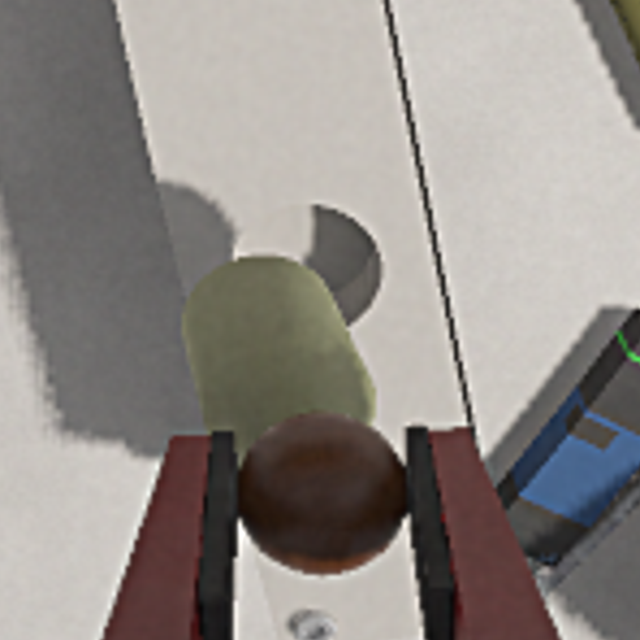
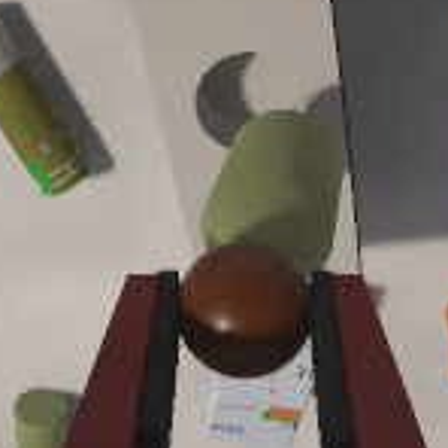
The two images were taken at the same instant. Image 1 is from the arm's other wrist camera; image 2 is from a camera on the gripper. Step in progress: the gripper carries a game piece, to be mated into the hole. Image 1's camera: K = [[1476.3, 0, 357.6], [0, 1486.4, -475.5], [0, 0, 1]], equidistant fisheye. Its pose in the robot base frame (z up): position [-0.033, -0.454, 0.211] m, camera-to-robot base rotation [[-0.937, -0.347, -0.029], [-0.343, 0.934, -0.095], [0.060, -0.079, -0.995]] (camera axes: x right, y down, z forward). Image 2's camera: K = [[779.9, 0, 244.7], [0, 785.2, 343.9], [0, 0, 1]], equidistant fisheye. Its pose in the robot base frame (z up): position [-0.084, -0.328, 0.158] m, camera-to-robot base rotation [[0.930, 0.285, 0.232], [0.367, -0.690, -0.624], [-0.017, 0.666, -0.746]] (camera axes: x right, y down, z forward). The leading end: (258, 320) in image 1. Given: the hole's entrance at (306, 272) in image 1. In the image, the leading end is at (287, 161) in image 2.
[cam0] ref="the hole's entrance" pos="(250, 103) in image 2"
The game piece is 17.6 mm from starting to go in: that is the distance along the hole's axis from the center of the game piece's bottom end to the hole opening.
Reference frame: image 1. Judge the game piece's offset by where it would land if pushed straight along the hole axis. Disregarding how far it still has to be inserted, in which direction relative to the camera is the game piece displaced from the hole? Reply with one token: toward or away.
toward
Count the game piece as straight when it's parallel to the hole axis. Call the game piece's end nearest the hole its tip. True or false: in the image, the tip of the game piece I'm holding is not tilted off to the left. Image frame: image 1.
False
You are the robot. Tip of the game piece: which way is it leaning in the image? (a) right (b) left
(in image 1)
b
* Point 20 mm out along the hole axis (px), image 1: (310, 341)
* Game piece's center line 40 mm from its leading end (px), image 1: (326, 505)
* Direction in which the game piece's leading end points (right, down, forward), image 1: [-0.22, 0.06, 0.97]
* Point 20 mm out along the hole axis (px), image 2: (248, 157)
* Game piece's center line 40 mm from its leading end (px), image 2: (241, 320)
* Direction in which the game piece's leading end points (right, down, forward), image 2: [0.17, -0.64, 0.75]
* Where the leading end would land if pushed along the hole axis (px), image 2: (284, 113)
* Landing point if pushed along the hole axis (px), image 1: (258, 261)
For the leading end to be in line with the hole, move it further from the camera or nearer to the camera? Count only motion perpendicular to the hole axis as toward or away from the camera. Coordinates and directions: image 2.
Nearer
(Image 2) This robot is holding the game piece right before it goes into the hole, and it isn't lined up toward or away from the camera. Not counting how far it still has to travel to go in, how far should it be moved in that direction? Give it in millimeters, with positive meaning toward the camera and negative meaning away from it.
+1.9 mm
